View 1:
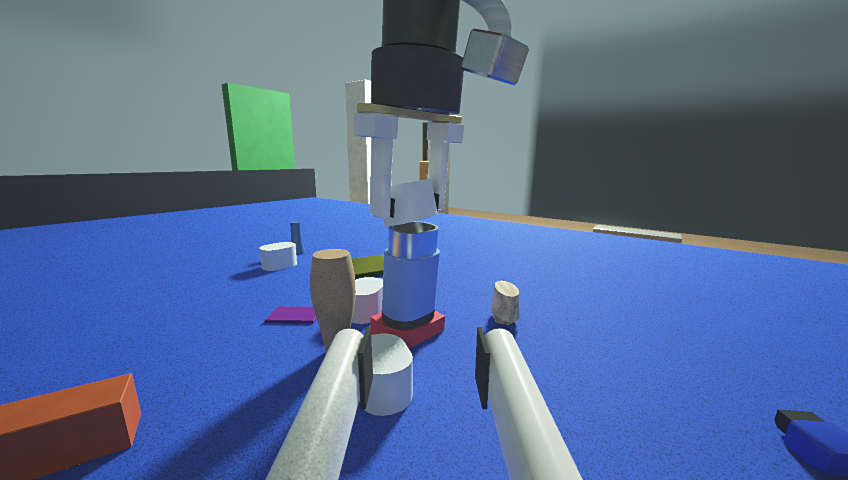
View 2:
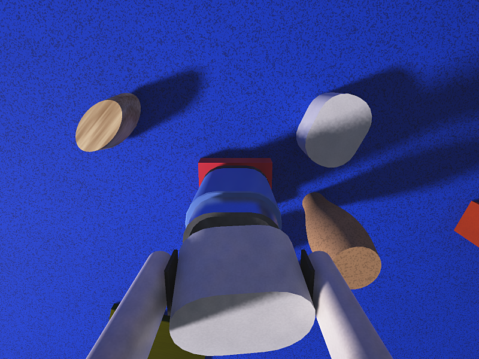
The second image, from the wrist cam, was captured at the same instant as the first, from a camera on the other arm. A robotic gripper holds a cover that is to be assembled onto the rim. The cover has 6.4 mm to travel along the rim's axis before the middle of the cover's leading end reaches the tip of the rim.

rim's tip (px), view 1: [414, 227]
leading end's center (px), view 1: [411, 219]
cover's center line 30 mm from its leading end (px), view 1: [404, 185]
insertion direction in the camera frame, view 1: [-0.07, 0.95, 0.30]
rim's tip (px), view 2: [232, 245]
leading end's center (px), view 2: [236, 256]
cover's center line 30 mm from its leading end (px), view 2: [243, 323]
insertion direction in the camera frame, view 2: [0.00, -0.25, 0.97]
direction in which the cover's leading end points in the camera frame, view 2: [-0.09, -0.52, 0.85]
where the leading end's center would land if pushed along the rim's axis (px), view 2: [236, 249]
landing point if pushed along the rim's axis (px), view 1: [411, 227]

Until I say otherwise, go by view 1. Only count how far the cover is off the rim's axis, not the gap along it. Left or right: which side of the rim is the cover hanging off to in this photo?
left

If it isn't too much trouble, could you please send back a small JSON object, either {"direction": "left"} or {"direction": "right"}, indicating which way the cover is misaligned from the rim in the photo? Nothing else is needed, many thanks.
{"direction": "left"}

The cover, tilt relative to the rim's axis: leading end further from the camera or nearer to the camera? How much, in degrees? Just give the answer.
nearer, 9°

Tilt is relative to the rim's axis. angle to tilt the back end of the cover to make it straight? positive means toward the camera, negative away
+9°

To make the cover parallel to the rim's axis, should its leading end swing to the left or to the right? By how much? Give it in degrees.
left, 15°

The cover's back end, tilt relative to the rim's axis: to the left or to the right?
left

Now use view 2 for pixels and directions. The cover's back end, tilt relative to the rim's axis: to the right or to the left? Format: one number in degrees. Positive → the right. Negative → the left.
+6

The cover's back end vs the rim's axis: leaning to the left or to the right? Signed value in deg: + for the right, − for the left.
+6

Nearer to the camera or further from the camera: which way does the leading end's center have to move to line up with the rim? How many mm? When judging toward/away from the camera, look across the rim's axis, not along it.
nearer, 1.9 mm

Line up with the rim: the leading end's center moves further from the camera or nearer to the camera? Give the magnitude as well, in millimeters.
nearer, 1.9 mm
